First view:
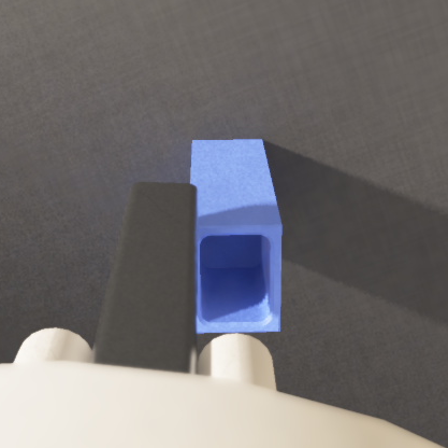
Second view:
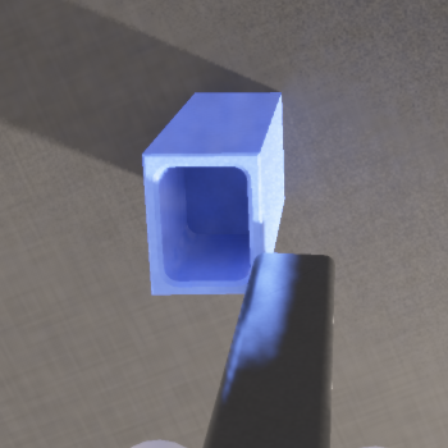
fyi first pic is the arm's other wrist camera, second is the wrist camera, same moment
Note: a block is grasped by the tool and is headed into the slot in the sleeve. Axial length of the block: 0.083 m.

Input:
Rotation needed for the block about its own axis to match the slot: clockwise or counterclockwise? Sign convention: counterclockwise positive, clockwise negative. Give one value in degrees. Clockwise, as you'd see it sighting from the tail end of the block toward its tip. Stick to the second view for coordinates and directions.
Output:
3
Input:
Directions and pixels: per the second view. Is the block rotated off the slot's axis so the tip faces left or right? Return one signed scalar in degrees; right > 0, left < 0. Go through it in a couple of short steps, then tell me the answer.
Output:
Tip at [293, 305]
30 mm back along its center line: [281, 391]
If it were straight, that would be at [282, 392]
The difference has a component of 0.9 px left
At about 7.77 px/mm, that's 0.9 / 7.77 = 0.1 mm
Its tail end leans asin(0.1 / 30) = 0° that way
So: 0
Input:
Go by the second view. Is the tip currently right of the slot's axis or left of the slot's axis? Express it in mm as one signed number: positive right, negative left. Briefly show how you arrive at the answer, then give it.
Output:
Tip at [293, 305], slot at [204, 226]
Gap along the axis ≈ 1.9 mm
Pushed straight in, it lands at [294, 301]
Its miss has a component of 106.0 px right
Scale that way ≈ 6.37 px/mm
Offset = 106.0 / 6.37 = 16.6 mm
So: 16.6
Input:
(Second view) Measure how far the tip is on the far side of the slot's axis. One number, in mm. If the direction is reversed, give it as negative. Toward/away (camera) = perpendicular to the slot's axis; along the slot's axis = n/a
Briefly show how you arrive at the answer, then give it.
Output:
The second view: tip at [293, 305], slot at [204, 226]
The first view: tip at [163, 225], slot at [235, 280]
Let g be the gap along the axis, d the offset away from the second view's camera, and s the offset to the right in the second view
s ≈ 16.6 mm
In the second view it looks 5.8 mm out along the axis: 0.32 g + 0.93 d - 0.16 s = 5.8
In the first view it looks -11.3 mm out along the axis: 0.45 g - 0.84 d - 0.31 s = -11.3
Solving: g = 2.0 mm, d = 8.4 mm
So: 8.4
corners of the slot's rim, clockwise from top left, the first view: [199, 236], [270, 235], [269, 323], [200, 324]
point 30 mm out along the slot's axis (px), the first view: [242, 365]
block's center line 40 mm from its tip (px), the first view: [151, 335]
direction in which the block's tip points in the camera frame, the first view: [-0.03, -0.28, 0.96]
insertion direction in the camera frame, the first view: [-0.03, -0.28, 0.96]
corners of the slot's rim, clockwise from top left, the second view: [156, 167], [246, 167], [250, 282], [163, 283]
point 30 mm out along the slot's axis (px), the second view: [172, 295]
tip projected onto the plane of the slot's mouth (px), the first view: [163, 221]
